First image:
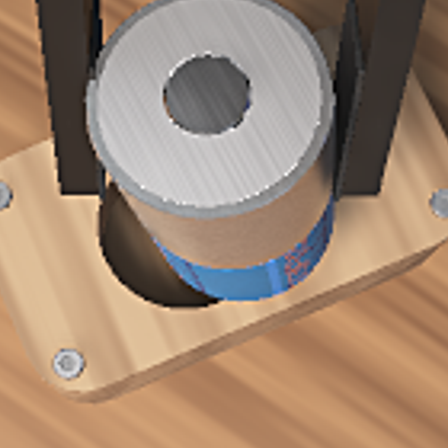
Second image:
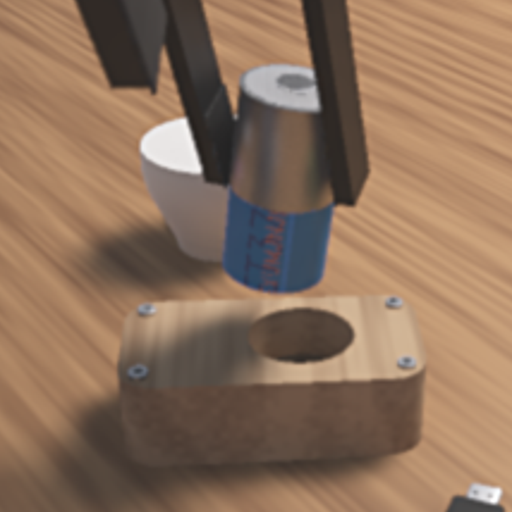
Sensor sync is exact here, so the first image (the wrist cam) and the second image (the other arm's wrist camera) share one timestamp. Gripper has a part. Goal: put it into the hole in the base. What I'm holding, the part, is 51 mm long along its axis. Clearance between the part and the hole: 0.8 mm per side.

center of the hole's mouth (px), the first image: (184, 223)
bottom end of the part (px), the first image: (244, 213)
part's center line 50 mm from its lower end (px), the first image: (207, 97)
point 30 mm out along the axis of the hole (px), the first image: (187, 171)
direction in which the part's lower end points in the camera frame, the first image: [0.14, 0.07, 0.99]
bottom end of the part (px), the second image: (273, 267)
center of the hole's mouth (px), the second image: (301, 334)
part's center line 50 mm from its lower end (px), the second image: (295, 86)
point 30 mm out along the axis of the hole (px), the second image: (300, 231)
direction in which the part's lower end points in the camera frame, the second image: [-0.18, 0.82, 0.54]
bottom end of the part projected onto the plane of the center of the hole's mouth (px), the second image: (275, 323)
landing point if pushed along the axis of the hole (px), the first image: (237, 239)

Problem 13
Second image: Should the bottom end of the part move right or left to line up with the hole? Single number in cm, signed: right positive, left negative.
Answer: 0.68

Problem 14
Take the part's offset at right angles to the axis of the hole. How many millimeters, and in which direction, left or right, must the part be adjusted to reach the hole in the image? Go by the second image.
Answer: 6.8 mm, right

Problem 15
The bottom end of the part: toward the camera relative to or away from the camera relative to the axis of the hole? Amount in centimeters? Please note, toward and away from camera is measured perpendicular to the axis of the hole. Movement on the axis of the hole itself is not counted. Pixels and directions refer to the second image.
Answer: away, 0.55 cm

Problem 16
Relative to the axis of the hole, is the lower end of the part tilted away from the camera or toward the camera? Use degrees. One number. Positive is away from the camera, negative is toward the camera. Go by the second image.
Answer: 3

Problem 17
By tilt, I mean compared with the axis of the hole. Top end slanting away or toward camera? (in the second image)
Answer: toward

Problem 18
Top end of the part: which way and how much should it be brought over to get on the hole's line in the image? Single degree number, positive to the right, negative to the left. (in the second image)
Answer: -7°

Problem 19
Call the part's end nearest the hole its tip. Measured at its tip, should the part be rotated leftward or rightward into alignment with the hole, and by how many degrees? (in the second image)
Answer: Rightward, 7°
